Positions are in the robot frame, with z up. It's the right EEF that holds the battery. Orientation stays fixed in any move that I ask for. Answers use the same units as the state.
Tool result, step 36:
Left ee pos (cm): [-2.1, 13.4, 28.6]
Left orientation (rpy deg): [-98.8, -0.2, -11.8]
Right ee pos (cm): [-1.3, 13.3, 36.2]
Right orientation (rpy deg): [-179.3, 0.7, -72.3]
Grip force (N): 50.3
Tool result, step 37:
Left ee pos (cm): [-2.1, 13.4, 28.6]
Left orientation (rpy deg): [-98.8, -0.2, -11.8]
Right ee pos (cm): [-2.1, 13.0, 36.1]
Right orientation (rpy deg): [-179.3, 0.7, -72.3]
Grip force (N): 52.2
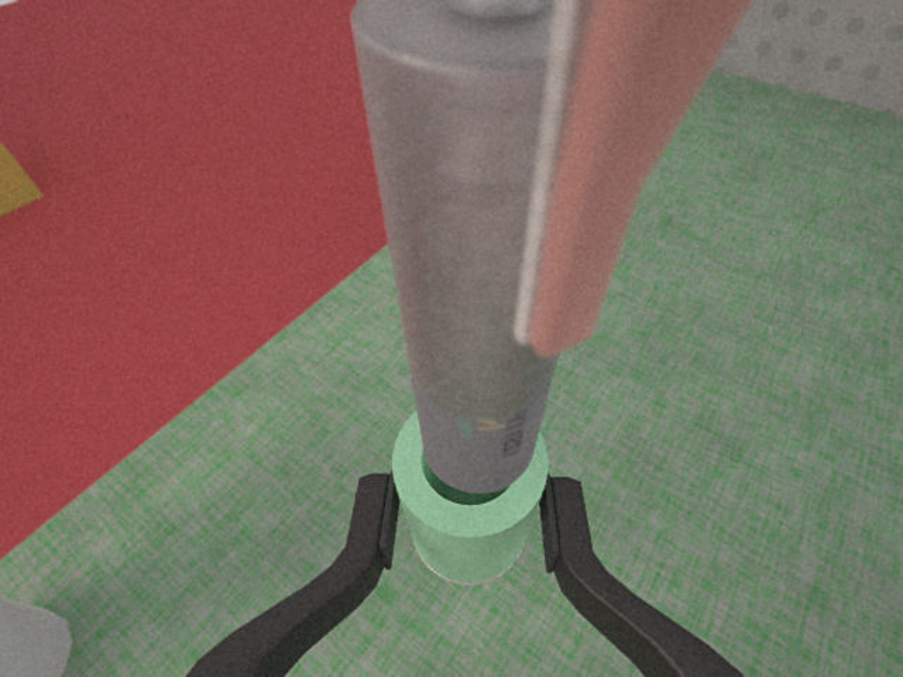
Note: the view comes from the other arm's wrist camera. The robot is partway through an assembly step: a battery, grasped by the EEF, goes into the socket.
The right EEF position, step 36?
[-1.3, 13.3, 36.2]

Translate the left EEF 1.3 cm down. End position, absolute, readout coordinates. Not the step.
[-2.1, 13.4, 27.3]
